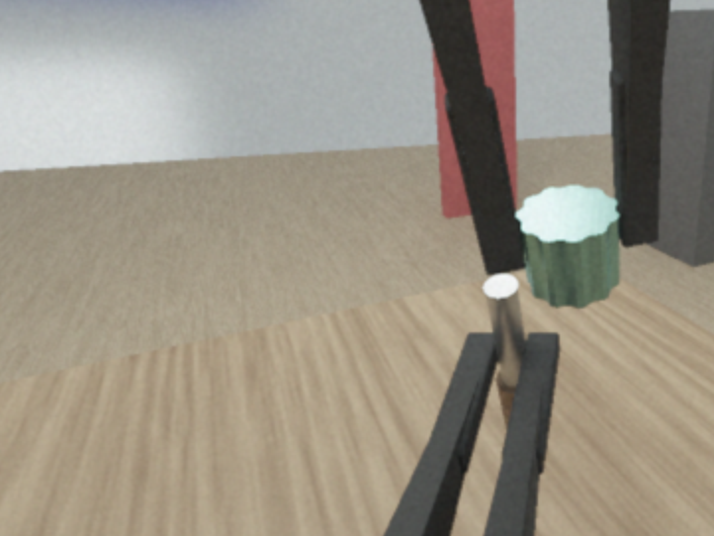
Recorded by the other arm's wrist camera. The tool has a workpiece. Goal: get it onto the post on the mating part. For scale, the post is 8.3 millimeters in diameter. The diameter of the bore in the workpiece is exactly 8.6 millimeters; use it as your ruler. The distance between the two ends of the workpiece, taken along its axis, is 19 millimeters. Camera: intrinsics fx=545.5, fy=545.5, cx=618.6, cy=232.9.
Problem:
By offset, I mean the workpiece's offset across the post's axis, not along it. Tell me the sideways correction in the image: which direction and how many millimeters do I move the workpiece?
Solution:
Left, 18 mm
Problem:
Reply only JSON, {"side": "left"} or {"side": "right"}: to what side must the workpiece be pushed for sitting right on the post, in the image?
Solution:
{"side": "left"}
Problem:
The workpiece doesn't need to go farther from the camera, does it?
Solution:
Yes, it does.
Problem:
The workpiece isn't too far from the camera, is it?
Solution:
No, it isn't.
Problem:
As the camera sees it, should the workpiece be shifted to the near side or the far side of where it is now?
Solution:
the far side
